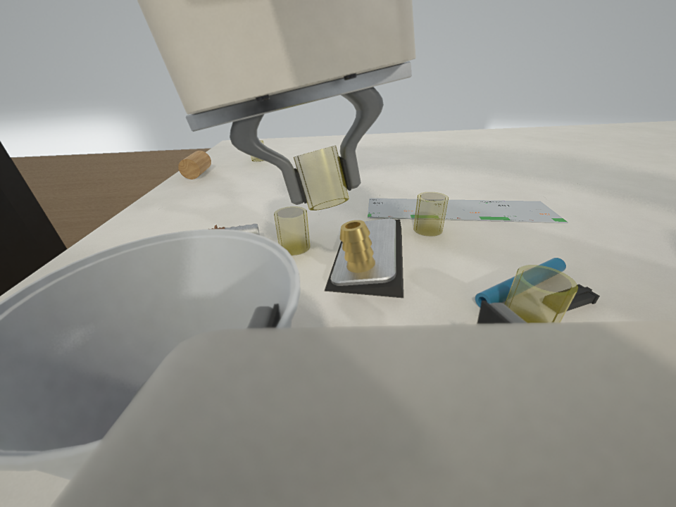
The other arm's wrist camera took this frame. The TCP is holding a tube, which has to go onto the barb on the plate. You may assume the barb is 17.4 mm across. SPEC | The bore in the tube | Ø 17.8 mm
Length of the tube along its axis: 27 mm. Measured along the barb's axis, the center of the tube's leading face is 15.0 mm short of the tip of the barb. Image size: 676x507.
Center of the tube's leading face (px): (329, 204)
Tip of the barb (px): (352, 225)
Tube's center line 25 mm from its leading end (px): (315, 155)
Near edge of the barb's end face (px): (354, 230)
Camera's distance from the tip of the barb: 15.7 cm
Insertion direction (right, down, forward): [0.21, 0.85, 0.49]
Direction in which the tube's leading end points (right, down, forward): [0.25, 0.90, 0.34]
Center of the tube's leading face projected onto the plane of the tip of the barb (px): (335, 229)
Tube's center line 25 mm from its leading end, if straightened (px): (317, 155)
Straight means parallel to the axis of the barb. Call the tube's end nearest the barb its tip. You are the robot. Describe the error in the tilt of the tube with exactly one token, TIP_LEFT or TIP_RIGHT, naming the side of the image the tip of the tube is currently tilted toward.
TIP_RIGHT
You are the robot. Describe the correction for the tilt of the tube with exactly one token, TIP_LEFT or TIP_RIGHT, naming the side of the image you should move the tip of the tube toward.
TIP_LEFT
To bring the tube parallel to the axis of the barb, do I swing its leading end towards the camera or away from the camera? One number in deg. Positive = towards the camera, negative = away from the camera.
-9
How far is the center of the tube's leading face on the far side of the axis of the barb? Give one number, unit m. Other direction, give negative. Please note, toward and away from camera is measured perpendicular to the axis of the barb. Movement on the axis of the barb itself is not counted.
0.000
